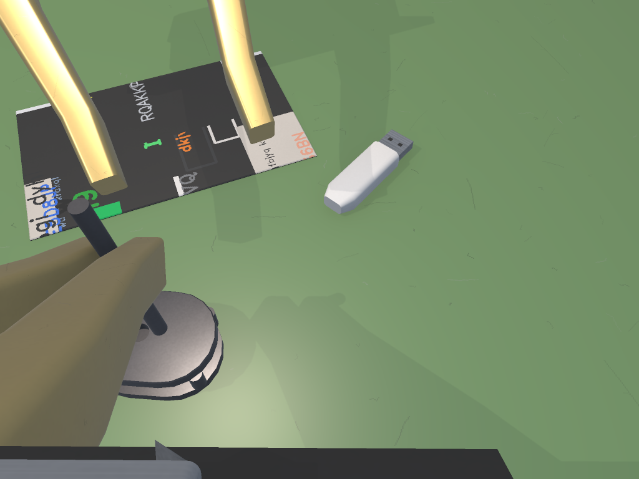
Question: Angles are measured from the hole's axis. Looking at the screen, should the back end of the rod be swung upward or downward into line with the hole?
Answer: downward

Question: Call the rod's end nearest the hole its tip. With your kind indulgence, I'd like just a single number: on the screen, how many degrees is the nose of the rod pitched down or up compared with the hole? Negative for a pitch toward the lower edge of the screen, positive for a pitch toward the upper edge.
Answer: -2°

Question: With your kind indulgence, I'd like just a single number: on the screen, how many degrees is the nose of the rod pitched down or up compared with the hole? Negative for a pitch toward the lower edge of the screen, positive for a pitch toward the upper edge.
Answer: -2°

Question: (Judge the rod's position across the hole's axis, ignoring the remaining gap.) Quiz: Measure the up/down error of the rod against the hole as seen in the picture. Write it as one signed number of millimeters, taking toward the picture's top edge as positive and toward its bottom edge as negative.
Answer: -2.3 mm

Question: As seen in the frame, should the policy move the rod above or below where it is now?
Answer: Above

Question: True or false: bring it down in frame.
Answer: False

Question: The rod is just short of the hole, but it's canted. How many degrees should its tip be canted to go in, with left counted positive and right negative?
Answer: +3°

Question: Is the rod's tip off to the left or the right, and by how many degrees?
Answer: The right, 3°

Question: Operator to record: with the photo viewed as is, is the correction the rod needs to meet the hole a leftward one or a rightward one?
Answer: Leftward

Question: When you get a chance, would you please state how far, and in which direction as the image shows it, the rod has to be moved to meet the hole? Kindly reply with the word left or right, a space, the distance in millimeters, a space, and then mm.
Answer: left 9.2 mm
